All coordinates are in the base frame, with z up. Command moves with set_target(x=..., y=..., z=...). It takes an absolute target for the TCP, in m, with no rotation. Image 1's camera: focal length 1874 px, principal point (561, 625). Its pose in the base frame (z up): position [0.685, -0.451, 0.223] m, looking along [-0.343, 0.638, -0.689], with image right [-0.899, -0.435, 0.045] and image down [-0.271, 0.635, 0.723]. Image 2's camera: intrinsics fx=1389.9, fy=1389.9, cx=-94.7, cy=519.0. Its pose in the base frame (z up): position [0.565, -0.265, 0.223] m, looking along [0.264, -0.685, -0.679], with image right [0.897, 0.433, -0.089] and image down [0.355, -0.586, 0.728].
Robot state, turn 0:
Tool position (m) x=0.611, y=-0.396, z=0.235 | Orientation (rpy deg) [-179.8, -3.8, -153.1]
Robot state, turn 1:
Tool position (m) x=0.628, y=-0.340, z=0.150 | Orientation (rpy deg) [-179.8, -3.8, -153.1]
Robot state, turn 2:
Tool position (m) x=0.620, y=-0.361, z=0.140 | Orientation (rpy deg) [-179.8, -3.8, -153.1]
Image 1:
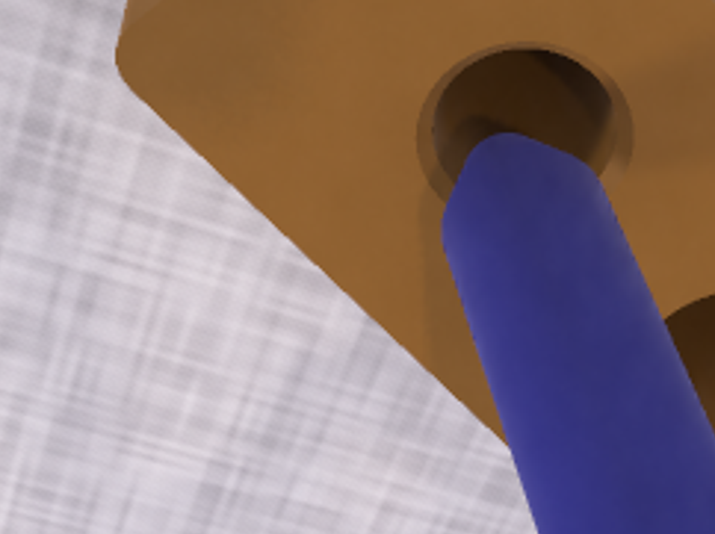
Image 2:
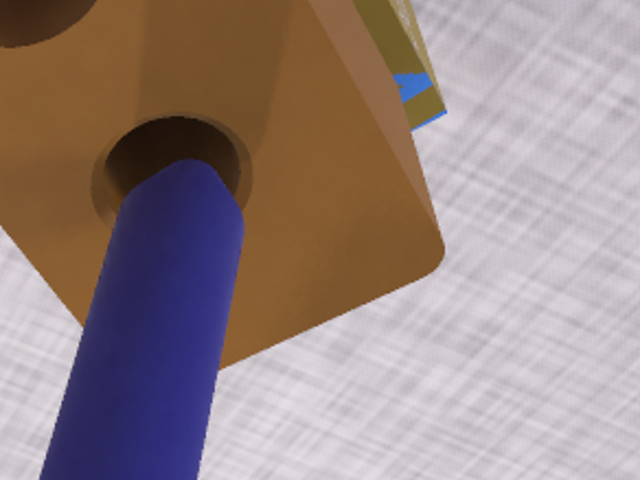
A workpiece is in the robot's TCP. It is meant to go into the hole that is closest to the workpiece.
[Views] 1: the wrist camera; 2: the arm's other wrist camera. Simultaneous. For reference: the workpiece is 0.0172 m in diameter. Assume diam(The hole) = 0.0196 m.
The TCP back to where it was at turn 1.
set_target(x=0.628, y=-0.340, z=0.150)
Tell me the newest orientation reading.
[-179.8, -3.8, -153.1]
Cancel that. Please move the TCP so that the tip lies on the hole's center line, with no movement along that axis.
set_target(x=0.619, y=-0.363, z=0.140)
